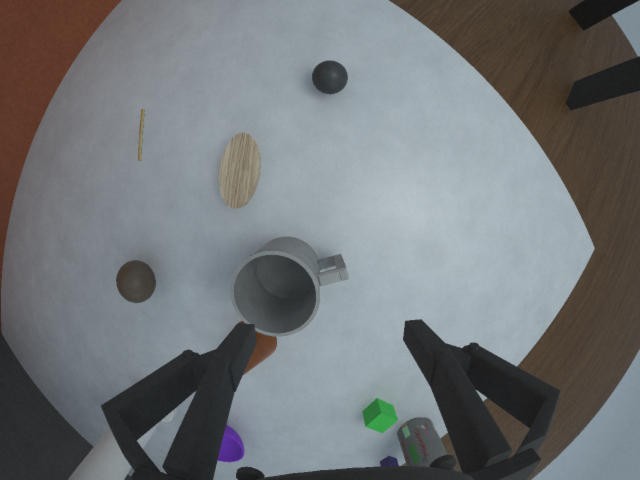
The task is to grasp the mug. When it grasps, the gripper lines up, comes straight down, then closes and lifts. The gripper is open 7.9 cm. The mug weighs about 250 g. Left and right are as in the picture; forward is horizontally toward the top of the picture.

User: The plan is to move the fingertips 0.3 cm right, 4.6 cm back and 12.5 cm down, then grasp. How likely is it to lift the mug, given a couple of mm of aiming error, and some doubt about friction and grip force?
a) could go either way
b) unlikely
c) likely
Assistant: b

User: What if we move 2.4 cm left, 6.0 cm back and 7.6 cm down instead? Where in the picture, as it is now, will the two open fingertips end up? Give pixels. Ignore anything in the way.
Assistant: [254, 351] and [344, 352]

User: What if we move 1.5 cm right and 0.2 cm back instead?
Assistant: [284, 339] and [428, 332]

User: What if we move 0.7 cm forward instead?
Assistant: [254, 323] and [405, 319]

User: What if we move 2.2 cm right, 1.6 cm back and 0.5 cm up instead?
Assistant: [297, 365] and [439, 355]

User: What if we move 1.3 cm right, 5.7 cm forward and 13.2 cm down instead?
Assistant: [298, 214] and [379, 213]

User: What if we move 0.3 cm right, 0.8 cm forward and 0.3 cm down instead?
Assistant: [261, 318] and [409, 314]

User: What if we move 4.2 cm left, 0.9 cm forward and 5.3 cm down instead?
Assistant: [217, 285] and [324, 286]
